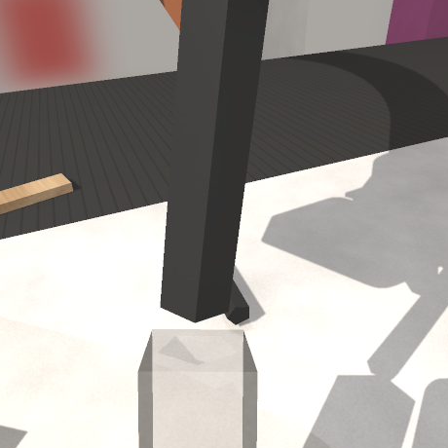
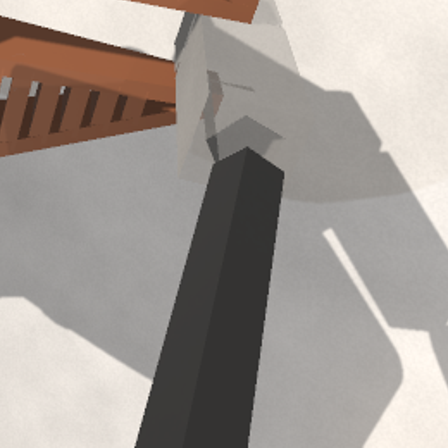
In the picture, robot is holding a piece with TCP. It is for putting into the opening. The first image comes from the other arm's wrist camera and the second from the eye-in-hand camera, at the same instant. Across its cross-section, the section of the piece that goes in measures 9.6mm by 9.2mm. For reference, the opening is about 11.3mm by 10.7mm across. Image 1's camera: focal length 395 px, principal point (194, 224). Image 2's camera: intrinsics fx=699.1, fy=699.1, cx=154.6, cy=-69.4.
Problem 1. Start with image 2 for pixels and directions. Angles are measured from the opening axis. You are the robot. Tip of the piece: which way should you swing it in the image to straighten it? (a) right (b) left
b

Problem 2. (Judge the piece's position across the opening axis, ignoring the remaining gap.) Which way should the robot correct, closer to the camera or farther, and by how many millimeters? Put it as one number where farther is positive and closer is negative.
+0.7 mm

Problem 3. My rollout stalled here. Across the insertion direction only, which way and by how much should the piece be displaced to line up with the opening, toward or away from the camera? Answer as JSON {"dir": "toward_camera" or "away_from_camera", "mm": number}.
{"dir": "away_from_camera", "mm": 0.7}

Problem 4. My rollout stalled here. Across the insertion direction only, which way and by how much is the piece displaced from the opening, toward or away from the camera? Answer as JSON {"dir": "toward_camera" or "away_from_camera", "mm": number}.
{"dir": "toward_camera", "mm": 0.7}

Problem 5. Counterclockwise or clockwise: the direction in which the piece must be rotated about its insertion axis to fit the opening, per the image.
clockwise

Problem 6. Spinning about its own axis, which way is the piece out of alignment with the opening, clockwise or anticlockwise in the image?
It's out anticlockwise.

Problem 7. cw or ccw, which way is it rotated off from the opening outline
ccw
